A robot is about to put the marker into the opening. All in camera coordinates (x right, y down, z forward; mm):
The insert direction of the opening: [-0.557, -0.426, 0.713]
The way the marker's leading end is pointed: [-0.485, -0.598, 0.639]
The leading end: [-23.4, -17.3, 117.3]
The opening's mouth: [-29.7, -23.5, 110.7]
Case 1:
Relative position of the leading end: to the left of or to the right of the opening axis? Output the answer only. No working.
Right
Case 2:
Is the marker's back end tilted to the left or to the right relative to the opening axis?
Left
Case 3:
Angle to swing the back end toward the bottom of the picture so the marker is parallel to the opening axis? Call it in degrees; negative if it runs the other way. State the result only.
-11
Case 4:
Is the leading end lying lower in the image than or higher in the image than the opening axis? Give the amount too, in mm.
Lower, 9 mm
